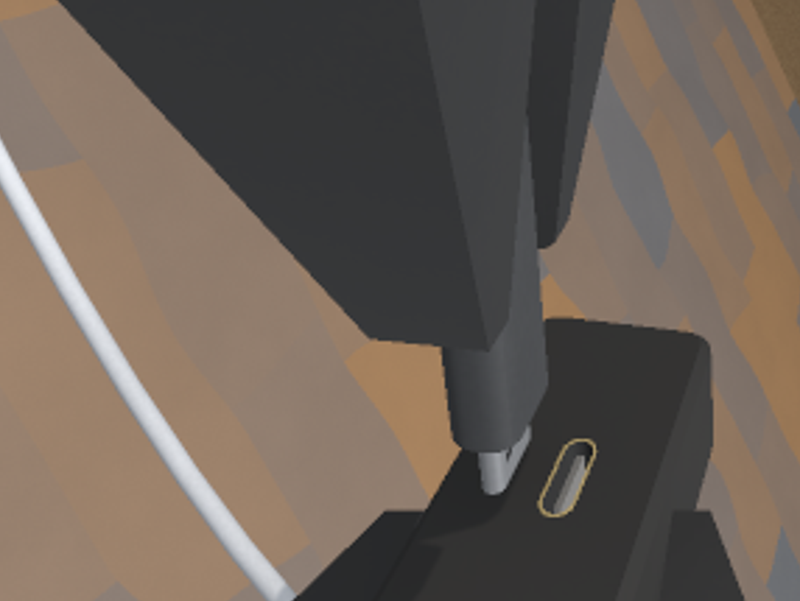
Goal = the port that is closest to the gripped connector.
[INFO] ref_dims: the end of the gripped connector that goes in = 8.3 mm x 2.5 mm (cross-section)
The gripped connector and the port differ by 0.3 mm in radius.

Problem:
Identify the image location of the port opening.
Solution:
(568, 476)
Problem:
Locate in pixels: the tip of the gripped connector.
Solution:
(507, 462)
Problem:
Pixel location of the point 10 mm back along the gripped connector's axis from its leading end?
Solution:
(499, 387)
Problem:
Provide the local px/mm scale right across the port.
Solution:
10.1
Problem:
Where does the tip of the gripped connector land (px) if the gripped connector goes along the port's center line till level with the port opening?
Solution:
(508, 470)
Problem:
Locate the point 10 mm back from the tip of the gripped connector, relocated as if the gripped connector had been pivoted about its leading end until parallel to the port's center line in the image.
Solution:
(497, 388)
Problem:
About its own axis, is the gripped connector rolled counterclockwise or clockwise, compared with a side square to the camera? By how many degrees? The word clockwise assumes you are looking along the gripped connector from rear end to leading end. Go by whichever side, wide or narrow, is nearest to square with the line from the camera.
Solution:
28° clockwise
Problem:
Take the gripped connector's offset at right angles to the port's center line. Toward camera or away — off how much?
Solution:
2.8 mm away from the camera.
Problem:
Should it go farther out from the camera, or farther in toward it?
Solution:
Farther in toward the camera, 2.8 mm.
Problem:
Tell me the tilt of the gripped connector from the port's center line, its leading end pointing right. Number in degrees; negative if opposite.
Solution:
-1
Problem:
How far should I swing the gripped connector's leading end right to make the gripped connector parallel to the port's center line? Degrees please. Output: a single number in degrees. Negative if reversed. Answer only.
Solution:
1
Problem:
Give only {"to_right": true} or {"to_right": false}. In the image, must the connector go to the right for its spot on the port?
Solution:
{"to_right": true}
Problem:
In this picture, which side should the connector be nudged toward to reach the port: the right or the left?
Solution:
It should be nudged toward the right.
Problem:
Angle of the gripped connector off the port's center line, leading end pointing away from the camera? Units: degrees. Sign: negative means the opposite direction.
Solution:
-1
